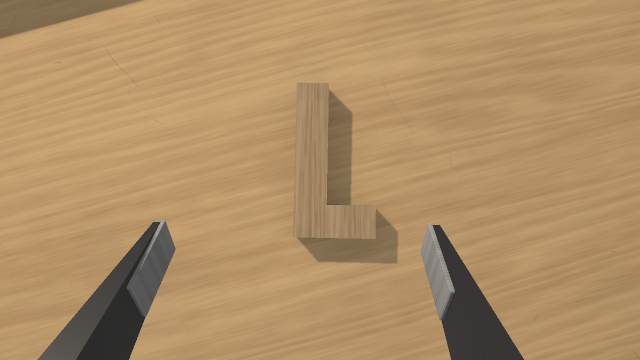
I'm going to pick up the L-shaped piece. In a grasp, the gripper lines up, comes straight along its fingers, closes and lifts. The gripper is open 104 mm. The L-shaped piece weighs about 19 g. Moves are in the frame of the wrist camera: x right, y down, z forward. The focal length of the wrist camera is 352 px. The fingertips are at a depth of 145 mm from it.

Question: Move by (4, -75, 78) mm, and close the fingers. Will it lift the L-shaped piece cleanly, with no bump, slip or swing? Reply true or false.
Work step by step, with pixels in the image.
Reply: Open fingertips: (229, 97) and (393, 99)
Their height above the table: 14 mm
Way in: clear.
The fingers overlap it by 4 mm from their tips.
Width at the pads: 20 mm
Once gripped, the pads press on it head-on.
Weight: about 19 g
Center of mass: (320, 174)
The pads can hold that.
Answer: true

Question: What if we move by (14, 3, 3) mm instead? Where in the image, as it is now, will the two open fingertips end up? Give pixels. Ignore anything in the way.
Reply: (206, 241) and (454, 243)

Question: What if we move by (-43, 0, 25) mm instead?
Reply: (103, 226) and (318, 229)
